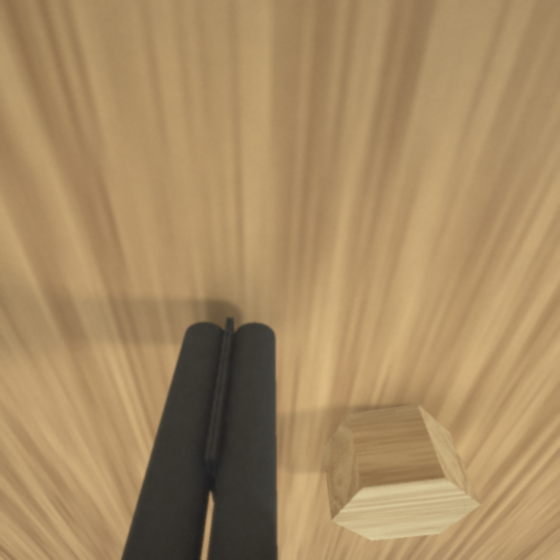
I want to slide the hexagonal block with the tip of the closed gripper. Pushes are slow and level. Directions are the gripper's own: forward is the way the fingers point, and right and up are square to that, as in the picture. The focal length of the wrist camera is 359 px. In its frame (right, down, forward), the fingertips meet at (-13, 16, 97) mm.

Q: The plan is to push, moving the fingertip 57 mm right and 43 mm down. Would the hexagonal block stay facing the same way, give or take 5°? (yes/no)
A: no

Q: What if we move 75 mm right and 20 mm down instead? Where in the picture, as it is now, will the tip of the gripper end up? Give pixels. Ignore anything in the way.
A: (480, 388)

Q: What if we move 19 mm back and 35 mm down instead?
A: (231, 477)

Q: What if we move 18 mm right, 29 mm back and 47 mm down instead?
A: (293, 532)
